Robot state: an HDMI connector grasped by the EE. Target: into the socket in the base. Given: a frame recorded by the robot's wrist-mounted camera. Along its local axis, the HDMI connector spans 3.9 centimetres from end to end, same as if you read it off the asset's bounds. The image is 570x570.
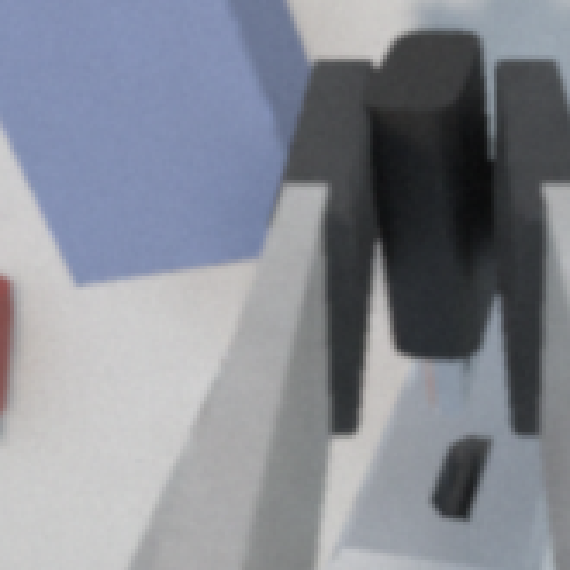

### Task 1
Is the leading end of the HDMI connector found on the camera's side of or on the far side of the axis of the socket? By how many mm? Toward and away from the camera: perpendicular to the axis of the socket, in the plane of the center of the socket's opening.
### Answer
0.3 mm to the far side
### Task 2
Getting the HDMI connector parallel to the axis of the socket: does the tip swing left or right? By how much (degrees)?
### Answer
2.6° left
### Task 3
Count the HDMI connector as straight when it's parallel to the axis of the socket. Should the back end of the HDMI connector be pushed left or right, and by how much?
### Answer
Right, 2.6°
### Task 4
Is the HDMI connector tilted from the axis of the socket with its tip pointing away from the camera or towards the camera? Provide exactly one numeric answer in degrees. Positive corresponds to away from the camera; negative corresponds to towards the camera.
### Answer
3.7
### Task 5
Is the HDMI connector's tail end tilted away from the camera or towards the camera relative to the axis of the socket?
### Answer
towards
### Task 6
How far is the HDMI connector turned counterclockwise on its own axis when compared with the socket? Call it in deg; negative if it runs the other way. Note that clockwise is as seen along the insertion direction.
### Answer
0.5
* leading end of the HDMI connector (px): (456, 374)
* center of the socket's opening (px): (460, 475)
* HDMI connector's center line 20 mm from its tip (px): (440, 229)
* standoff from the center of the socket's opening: 14.4 mm
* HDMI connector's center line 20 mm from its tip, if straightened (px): (449, 222)
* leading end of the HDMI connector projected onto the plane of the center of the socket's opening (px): (460, 473)
